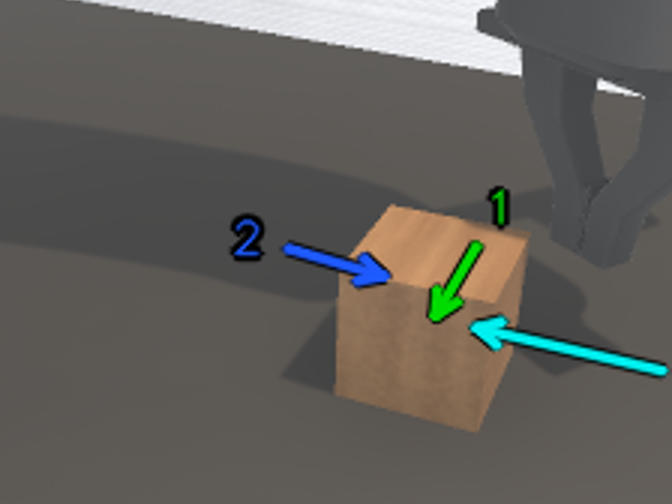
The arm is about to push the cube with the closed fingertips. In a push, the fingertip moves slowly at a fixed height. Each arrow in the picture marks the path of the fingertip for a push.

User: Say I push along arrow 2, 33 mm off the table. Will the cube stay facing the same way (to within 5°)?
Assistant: No
